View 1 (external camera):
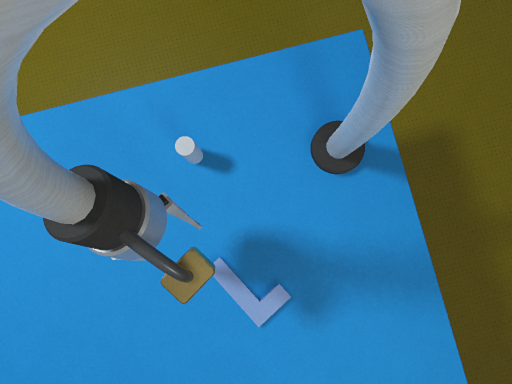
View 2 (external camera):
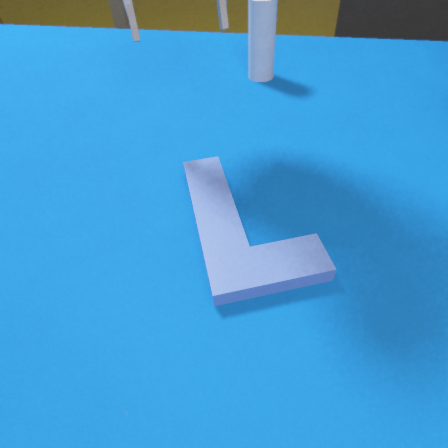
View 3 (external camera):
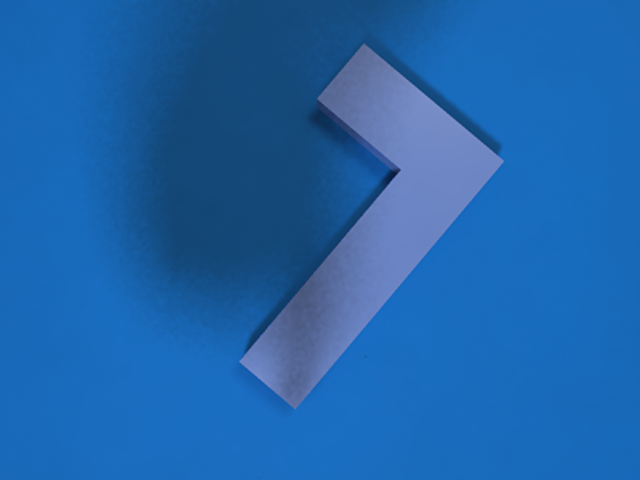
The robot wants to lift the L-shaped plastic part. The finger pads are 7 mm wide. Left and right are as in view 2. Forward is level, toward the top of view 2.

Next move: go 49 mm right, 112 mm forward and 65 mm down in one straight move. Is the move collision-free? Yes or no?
No
